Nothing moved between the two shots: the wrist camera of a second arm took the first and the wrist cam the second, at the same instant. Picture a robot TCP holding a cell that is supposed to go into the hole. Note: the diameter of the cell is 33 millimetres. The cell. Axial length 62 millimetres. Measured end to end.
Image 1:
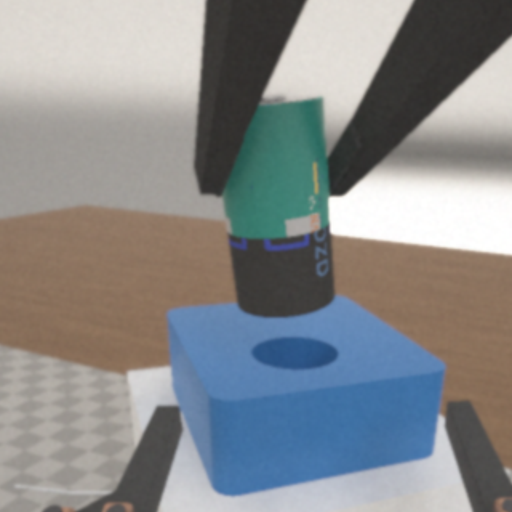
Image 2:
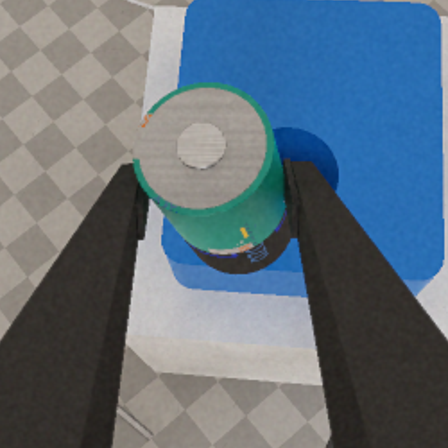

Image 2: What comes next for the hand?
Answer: Tilt the cell's top 7.1° right, pivoting on its lower end. Move the cell 14.7 mm right and 28.0 mm away from the camera. Then guide it straight in.
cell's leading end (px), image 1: (286, 299)
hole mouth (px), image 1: (295, 352)
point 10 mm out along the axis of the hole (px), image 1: (295, 329)
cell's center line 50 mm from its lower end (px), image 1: (270, 141)
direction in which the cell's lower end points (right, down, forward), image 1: [0.08, 0.88, 0.46]
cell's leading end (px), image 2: (239, 221)
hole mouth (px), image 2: (287, 173)
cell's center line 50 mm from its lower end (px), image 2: (210, 163)
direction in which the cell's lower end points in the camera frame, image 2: [0.20, 0.30, 0.93]
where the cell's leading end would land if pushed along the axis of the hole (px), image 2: (241, 249)
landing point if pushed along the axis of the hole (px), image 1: (285, 384)
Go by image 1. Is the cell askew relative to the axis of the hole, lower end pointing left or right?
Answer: right
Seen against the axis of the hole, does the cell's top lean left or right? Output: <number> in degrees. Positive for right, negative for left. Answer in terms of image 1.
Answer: -6.2
